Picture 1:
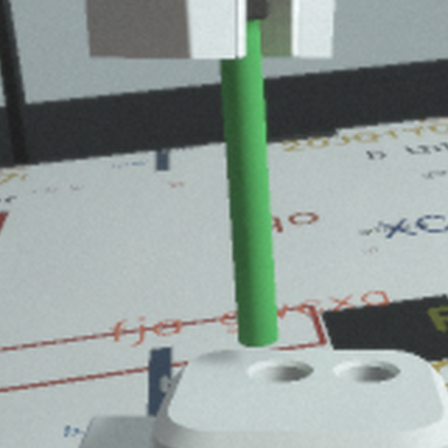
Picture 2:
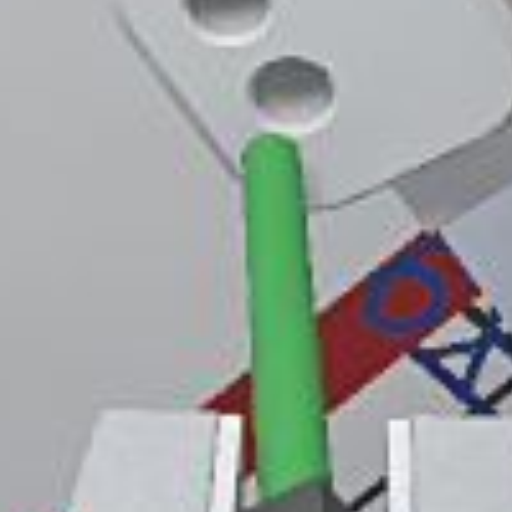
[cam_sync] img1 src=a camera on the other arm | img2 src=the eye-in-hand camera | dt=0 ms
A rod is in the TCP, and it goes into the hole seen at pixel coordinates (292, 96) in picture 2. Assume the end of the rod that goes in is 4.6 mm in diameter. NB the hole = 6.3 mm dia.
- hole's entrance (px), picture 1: (280, 370)
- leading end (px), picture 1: (258, 339)
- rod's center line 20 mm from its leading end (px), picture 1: (247, 168)
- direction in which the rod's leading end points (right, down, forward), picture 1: [0.05, 0.99, 0.15]
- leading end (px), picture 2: (270, 157)
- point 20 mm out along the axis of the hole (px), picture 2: (280, 263)
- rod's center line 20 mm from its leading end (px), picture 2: (283, 333)
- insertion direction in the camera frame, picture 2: [0.00, -0.43, 0.90]
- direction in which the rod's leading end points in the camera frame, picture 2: [-0.10, -0.44, 0.89]
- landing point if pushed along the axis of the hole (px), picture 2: (272, 138)
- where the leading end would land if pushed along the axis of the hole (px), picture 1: (258, 360)

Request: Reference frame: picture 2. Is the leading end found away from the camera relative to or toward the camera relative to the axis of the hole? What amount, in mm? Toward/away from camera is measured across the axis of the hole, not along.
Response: 4 mm away

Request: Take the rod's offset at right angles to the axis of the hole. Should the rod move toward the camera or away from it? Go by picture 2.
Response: toward

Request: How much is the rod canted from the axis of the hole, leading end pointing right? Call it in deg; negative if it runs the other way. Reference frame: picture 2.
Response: -5

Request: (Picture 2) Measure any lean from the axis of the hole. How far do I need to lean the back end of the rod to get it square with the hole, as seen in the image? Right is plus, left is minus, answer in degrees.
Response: -5°

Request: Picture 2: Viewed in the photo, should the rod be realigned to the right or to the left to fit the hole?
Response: Right
